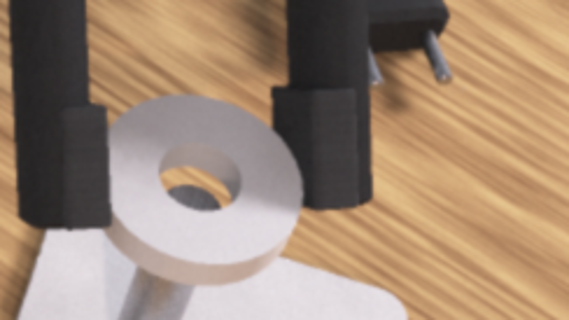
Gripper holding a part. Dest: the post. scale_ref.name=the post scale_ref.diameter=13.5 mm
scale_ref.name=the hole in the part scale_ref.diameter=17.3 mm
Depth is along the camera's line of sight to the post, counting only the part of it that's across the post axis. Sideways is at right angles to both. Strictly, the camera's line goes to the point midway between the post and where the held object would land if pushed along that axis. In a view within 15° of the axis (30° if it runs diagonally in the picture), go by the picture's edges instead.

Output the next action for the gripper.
It's lined up and straight, so push it straight on.

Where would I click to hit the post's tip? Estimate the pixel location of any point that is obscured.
(191, 210)

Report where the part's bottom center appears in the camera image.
(191, 200)

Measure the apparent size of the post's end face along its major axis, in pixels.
65

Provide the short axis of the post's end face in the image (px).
51

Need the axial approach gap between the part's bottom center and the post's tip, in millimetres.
2

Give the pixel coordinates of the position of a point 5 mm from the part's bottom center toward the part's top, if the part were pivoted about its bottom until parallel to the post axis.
(196, 186)

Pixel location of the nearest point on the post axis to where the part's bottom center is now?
(193, 206)

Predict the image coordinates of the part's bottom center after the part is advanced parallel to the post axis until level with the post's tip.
(189, 204)
